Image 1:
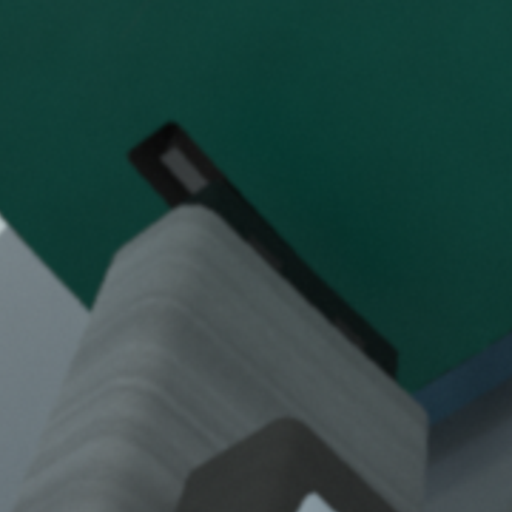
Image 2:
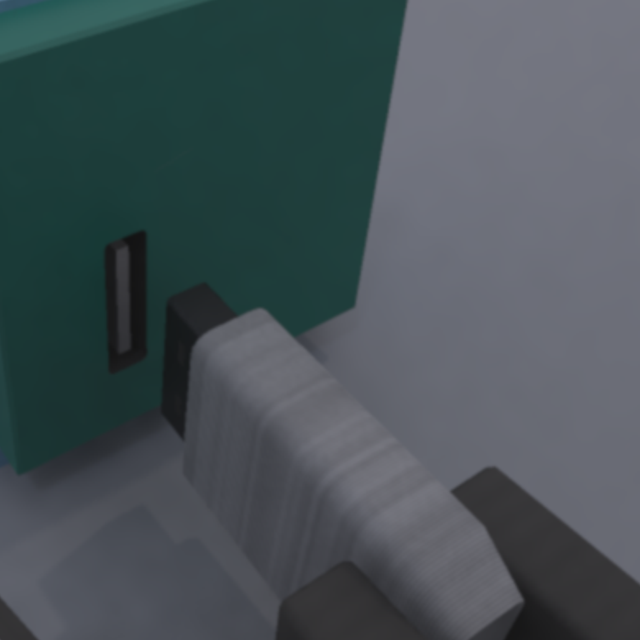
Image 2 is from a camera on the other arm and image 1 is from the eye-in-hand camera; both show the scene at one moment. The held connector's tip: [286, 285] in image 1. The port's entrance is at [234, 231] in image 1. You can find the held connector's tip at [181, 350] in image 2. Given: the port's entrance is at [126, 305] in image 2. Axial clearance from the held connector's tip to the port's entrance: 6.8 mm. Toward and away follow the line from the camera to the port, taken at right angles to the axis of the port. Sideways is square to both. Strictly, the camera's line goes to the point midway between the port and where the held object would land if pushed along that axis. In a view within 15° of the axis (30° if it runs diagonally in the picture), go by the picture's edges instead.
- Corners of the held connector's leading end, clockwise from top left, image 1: [166, 212], [218, 174], [403, 352], [351, 386]
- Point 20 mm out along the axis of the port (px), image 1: [182, 360]
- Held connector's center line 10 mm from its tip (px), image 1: [270, 359]
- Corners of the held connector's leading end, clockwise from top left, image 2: [165, 297], [206, 279], [196, 396], [159, 414]
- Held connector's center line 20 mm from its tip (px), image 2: [283, 467]
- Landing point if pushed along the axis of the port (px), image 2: [151, 319]
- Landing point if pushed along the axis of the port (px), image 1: [299, 245]

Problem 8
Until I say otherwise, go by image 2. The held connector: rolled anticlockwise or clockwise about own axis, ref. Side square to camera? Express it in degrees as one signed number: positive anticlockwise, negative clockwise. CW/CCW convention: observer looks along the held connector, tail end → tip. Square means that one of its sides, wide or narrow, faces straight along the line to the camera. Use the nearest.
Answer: -28

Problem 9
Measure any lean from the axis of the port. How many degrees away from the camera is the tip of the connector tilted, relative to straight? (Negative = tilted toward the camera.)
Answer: -3°

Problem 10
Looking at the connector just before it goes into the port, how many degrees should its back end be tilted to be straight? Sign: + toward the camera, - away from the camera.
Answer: +3°

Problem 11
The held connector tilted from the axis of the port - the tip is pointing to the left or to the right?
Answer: Right

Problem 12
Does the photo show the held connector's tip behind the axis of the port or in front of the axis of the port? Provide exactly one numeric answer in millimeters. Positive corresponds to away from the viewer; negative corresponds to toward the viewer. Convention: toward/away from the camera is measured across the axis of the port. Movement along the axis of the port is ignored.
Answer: 5.6
